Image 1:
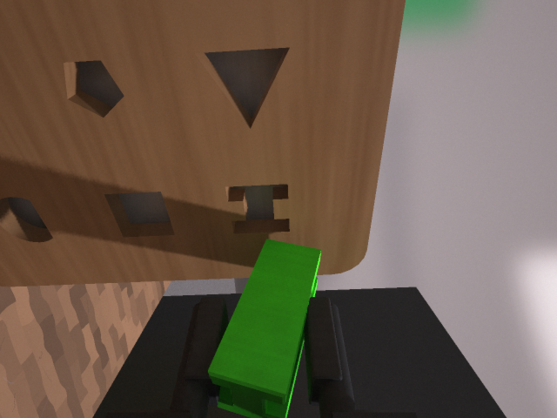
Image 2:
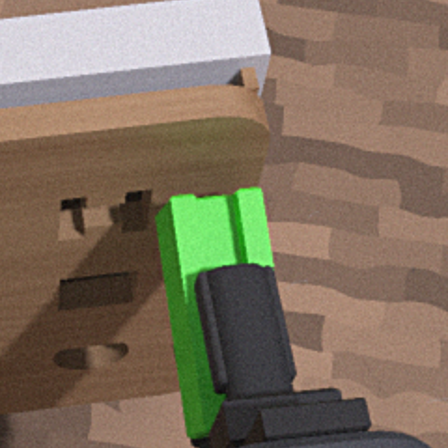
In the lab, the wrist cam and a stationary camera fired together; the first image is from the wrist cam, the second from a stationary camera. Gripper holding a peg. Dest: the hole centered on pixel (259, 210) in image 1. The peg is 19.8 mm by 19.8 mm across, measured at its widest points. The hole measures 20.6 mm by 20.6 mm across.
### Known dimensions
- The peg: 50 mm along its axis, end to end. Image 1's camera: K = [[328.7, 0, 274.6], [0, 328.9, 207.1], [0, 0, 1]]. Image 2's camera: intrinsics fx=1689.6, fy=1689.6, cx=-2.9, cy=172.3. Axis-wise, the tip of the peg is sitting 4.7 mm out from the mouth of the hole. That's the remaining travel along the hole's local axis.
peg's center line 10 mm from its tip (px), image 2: [213, 245]
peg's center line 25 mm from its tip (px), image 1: [274, 318]
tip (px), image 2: [206, 200]
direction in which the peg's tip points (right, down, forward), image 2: [-0.12, -0.97, 0.21]

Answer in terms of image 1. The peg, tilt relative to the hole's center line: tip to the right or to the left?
right
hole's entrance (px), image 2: [104, 215]

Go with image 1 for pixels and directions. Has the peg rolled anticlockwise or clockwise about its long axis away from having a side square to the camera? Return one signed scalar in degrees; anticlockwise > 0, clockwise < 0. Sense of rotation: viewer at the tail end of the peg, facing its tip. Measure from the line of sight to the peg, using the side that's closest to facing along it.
+10.6
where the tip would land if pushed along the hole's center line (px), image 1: [292, 253]
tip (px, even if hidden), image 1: [292, 262]

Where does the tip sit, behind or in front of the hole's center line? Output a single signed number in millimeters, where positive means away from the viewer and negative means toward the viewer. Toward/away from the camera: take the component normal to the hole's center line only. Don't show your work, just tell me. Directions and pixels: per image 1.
+20.8

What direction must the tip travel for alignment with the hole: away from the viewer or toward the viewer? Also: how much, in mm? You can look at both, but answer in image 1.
20.8 mm toward

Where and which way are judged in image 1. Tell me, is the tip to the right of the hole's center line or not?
yes

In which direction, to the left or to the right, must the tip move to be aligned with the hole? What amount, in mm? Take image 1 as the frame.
12.0 mm left
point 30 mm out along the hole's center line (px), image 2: [125, 337]

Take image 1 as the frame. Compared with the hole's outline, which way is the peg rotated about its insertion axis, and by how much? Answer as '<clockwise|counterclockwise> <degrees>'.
clockwise 3.2

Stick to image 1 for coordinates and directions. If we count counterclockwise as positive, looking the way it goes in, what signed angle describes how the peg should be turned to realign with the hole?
3.2°
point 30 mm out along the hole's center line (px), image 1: [254, 276]
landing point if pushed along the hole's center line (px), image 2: [202, 181]
